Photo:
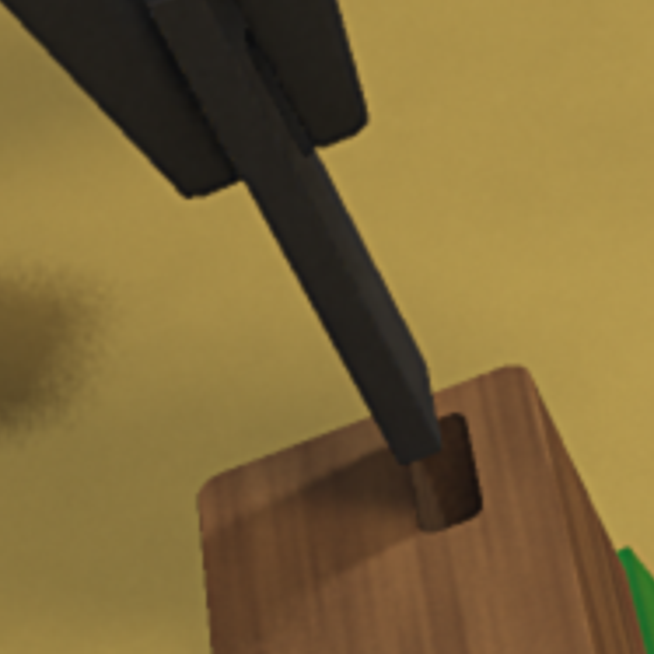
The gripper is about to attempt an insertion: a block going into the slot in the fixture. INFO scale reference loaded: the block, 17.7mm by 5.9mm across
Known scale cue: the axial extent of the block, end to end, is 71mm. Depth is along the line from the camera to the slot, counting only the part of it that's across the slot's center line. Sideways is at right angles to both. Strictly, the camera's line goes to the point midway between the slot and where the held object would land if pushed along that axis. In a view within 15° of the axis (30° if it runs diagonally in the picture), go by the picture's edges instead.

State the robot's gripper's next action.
It's lined up and straight, so guide it straight in.

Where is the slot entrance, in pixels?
[442, 472]

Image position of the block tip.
[413, 414]

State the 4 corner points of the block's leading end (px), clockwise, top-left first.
[383, 377], [427, 361], [444, 452], [399, 469]

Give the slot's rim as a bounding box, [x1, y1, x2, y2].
[401, 408, 485, 538]

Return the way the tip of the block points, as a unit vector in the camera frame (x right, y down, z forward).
[0.31, 0.62, 0.72]

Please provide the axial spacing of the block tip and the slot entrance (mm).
9.7 mm

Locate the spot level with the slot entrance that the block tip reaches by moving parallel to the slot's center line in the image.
[441, 467]

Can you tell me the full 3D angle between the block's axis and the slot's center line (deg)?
0 degrees
